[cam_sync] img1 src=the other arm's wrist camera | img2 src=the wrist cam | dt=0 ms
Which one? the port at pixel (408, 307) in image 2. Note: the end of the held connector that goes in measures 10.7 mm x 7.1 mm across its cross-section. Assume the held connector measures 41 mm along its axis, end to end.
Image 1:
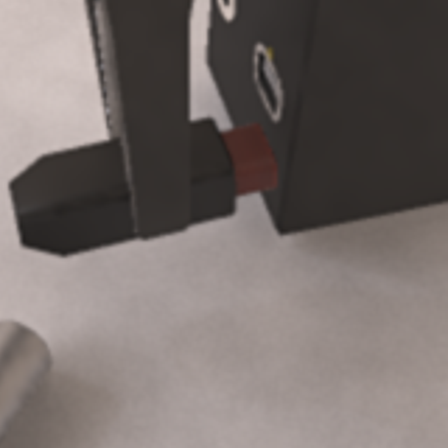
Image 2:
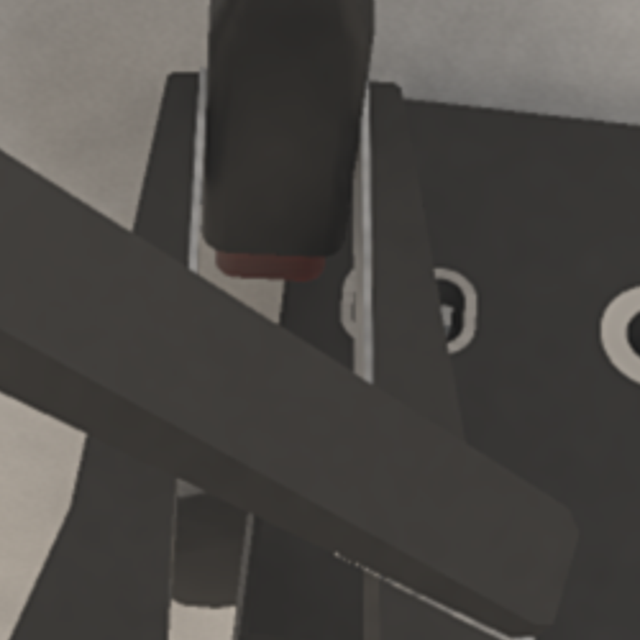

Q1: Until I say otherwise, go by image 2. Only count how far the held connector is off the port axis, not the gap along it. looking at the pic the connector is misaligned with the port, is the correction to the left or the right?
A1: to the right
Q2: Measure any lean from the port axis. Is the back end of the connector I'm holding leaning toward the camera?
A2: No.
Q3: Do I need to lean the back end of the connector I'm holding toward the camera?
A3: Yes.
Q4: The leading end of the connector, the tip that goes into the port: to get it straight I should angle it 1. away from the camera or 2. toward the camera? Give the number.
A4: 1
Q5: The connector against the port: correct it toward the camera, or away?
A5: toward the camera
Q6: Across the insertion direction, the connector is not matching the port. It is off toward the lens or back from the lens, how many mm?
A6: Back from the lens, 1 mm.
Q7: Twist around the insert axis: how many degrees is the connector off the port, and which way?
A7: 5°, counterclockwise
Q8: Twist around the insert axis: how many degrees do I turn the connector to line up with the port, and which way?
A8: 5°, clockwise
